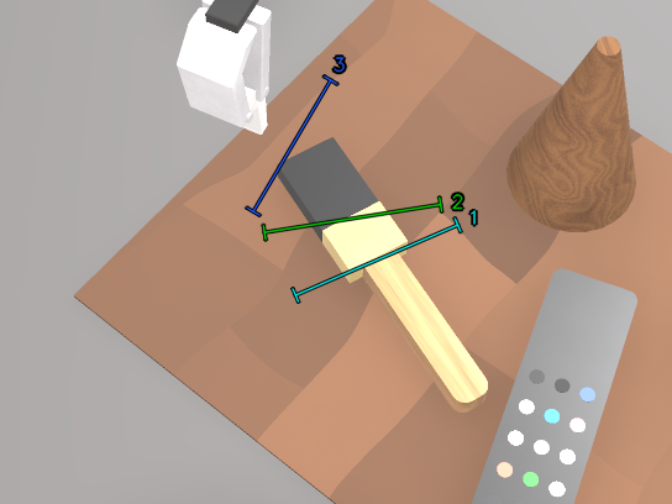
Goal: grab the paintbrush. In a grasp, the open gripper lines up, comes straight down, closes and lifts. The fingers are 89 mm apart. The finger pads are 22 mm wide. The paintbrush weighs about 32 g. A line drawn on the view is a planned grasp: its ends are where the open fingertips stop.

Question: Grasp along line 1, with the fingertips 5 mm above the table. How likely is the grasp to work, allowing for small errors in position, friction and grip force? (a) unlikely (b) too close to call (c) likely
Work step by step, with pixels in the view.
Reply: Open fingertips: (295, 295) and (457, 225)
Way in: clear.
The fingers overlap it by 8 mm from their tips.
Width at the pads: 33 mm
Once gripped, the pads press on it head-on.
Weight: about 32 g
Center of mass: (376, 259), 1 mm horizontally from the middle of where it's gripped
The pads can hold that.
Answer: c
